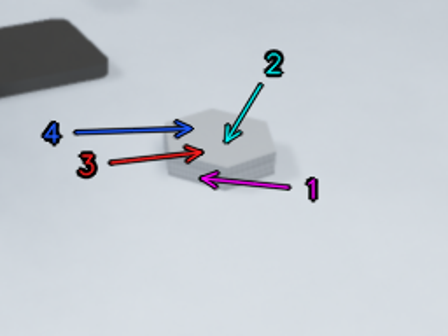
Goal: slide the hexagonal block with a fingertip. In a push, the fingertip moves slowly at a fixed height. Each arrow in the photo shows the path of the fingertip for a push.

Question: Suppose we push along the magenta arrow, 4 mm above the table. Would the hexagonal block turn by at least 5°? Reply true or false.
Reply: true
